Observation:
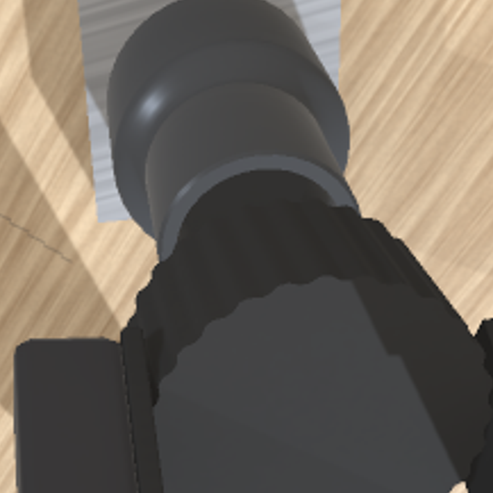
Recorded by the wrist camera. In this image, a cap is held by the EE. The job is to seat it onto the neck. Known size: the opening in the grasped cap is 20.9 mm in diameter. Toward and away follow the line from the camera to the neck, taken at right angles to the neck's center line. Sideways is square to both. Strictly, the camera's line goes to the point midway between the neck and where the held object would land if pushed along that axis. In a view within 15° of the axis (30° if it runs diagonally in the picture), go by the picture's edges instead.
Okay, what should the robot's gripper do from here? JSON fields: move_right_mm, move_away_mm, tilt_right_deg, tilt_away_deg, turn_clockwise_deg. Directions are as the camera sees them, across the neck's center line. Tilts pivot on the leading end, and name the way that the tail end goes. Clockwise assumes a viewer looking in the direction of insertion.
{"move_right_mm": 1.1, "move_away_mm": 1.5, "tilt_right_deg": -4, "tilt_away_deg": 1, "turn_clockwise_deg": 0}

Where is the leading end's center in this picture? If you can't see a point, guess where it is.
(275, 340)

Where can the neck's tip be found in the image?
(259, 246)

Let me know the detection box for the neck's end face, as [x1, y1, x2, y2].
[158, 151, 363, 333]

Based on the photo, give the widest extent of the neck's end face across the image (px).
209 px

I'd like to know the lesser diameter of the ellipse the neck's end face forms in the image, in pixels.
178 px

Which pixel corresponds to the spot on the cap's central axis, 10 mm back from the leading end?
(305, 404)

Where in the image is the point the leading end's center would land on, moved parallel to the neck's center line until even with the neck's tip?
(244, 236)

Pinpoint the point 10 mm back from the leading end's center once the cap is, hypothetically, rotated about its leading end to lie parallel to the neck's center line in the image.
(296, 408)
